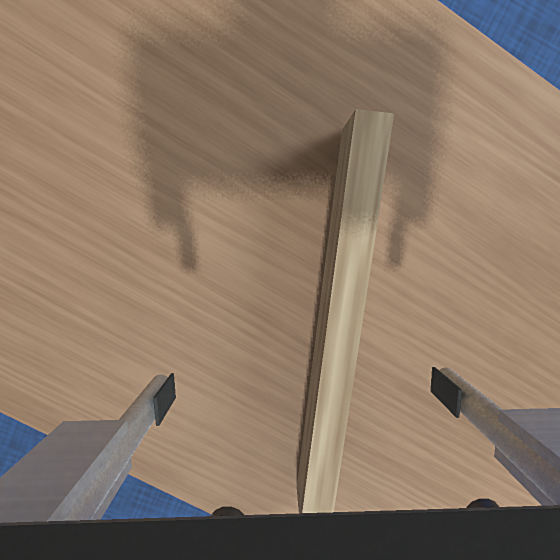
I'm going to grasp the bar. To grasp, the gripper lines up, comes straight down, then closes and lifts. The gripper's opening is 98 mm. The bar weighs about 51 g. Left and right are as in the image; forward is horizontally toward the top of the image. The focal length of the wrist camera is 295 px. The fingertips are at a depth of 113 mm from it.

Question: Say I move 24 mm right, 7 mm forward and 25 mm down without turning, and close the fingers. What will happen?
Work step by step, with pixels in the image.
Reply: Open fingertips: (244, 342) and (453, 338)
Their height above the table: 28 mm
Way in: clear.
Between the pads: nothing. They close 2 mm short of it.
Answer: The fingers miss it, and close on air.

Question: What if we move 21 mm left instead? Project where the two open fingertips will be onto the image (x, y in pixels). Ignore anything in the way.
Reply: (118, 385) and (375, 379)

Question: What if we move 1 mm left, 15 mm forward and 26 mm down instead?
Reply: (189, 325) and (401, 320)

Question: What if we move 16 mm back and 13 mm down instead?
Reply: (187, 404) and (412, 398)
